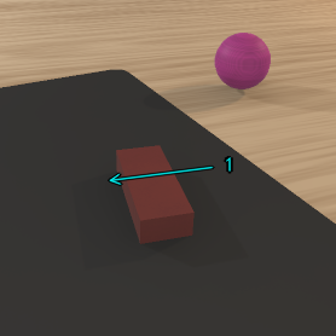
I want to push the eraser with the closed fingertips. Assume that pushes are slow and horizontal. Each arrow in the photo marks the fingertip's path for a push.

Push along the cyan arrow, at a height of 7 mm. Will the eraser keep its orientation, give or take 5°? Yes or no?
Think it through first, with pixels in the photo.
The push goes from (212, 167) to (110, 180).
In the photo, it goes mostly left.
The center of mass is at (151, 189).
The push's line passes above the center of mass.
Pushing left, above the center of mass, turns it counterclockwise.
Answer: No
